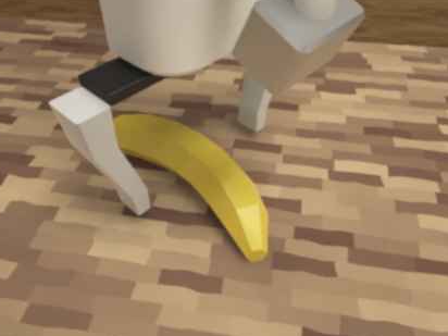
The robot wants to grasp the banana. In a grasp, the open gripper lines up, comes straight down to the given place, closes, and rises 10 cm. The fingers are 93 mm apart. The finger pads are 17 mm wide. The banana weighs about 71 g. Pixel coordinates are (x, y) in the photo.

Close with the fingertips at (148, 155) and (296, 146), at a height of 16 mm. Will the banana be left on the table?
Yes
